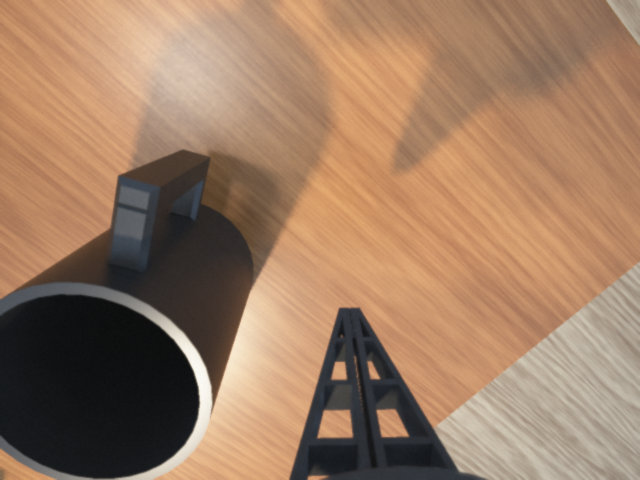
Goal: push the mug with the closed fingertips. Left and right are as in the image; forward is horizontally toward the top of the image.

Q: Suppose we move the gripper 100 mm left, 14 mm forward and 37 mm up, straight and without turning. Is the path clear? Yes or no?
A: No
